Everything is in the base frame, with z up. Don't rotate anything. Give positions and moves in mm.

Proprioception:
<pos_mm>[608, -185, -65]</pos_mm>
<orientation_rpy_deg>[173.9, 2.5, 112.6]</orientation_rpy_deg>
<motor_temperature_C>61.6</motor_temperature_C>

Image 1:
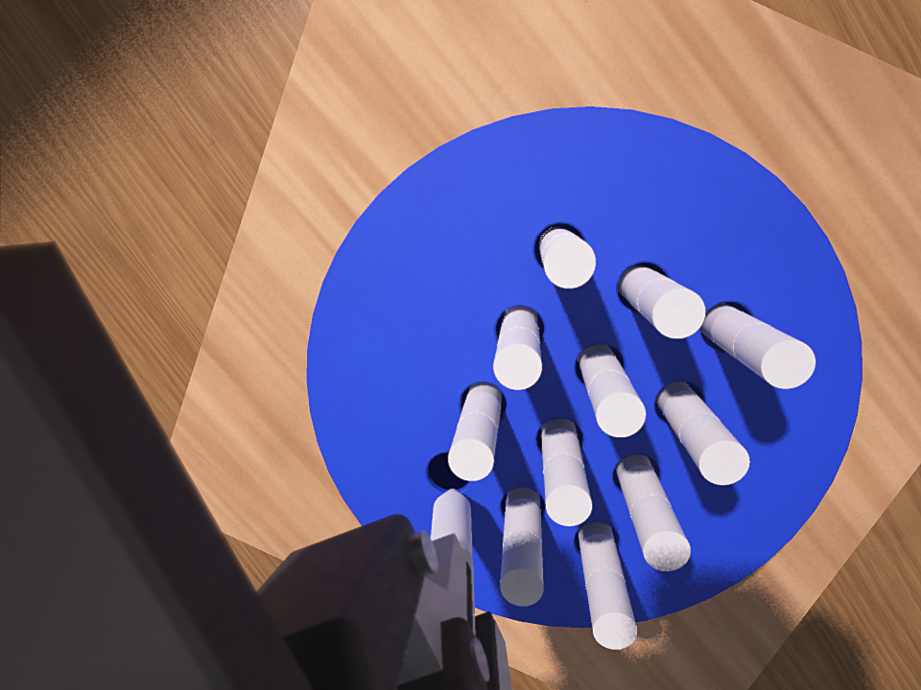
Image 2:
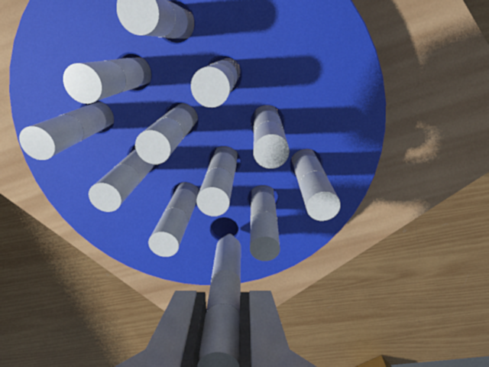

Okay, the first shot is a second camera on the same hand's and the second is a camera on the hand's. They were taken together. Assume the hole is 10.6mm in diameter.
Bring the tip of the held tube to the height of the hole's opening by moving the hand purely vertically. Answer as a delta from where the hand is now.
[0, 0, -5]
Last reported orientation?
[173.9, 2.5, 112.6]
